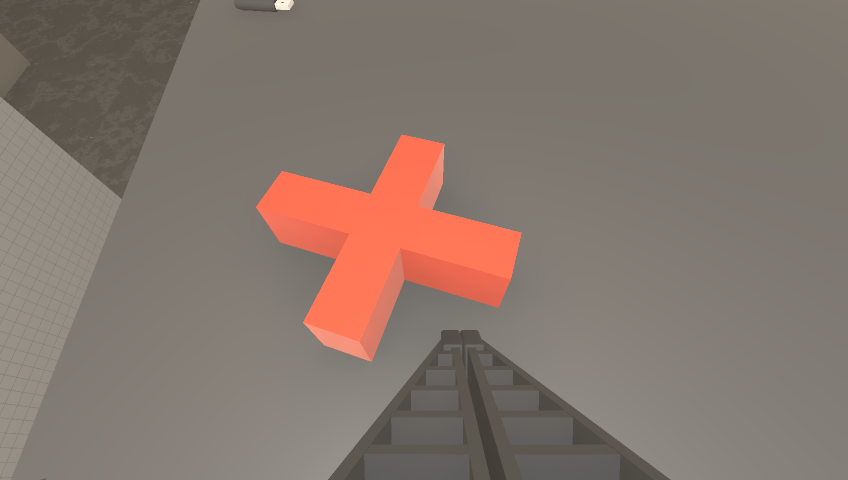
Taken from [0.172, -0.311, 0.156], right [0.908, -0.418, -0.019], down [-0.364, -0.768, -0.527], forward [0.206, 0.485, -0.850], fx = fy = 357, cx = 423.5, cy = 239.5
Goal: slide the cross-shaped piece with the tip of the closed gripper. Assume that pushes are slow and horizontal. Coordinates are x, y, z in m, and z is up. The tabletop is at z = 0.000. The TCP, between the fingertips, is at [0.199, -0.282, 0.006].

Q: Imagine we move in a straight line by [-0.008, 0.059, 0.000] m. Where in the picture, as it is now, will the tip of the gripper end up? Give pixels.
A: [389, 249]

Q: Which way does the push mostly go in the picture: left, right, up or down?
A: up

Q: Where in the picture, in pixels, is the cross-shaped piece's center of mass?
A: [388, 238]

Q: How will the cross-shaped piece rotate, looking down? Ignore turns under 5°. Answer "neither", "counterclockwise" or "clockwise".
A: neither

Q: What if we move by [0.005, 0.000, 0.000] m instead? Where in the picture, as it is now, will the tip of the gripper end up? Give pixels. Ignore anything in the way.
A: [471, 347]

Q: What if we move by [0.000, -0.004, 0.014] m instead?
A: [467, 352]

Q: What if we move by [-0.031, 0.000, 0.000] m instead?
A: [391, 386]

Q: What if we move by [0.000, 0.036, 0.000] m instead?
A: [423, 280]
